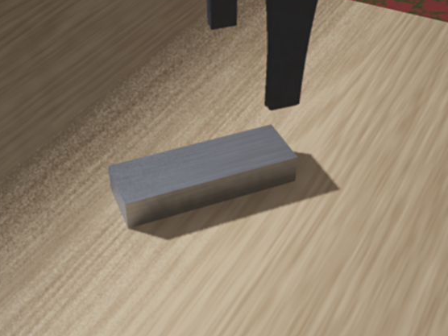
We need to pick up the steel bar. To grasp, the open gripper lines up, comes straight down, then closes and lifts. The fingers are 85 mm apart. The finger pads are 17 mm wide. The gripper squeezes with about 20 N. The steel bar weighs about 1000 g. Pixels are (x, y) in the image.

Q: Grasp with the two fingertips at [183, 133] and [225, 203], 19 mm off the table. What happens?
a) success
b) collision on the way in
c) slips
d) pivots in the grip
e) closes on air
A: a
